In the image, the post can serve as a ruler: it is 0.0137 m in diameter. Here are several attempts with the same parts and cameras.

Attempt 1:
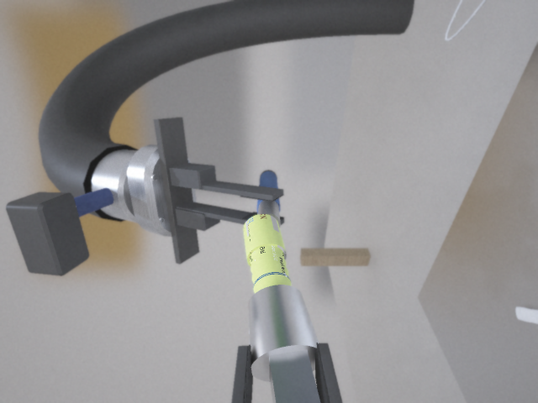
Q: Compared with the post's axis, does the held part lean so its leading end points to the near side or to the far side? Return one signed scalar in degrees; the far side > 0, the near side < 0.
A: -18
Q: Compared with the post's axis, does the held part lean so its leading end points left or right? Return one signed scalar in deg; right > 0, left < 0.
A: -9
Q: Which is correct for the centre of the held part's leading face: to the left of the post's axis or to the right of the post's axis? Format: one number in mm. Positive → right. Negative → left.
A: -4
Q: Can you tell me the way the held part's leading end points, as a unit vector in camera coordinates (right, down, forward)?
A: [-0.15, -0.60, 0.79]
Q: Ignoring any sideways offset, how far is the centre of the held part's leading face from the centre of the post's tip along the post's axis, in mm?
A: 14 mm

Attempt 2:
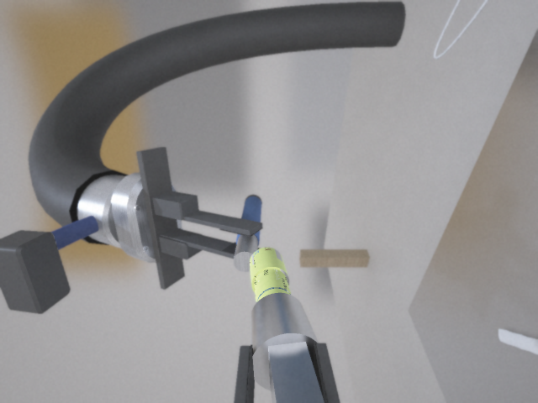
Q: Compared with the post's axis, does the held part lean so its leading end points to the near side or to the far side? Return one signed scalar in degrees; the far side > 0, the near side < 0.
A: +2
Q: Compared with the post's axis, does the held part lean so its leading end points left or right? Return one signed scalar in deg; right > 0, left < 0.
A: -6
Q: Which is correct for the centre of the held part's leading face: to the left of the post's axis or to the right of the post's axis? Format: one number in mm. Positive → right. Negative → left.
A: +12
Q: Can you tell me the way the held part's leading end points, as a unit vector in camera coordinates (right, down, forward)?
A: [-0.11, -0.30, 0.95]
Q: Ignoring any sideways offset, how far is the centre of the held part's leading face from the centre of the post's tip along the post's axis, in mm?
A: 7 mm

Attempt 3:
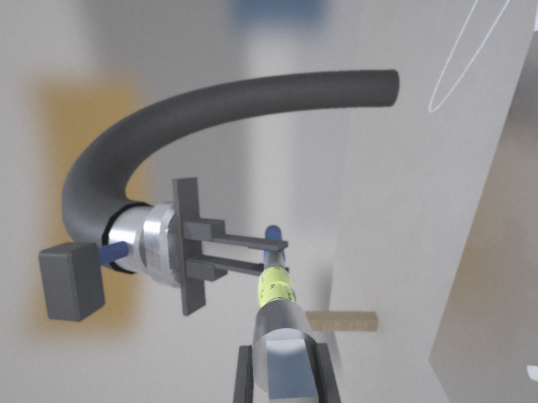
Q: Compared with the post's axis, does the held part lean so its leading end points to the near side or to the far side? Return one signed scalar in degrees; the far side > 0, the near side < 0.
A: 0
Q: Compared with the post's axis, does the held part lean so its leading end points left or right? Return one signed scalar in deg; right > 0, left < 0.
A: -2
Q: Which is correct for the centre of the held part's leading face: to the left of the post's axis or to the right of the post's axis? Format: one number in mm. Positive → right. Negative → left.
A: 0
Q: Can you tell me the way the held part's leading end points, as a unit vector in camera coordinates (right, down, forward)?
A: [-0.03, -0.13, 0.99]
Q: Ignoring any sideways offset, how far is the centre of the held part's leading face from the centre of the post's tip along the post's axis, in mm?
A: 15 mm
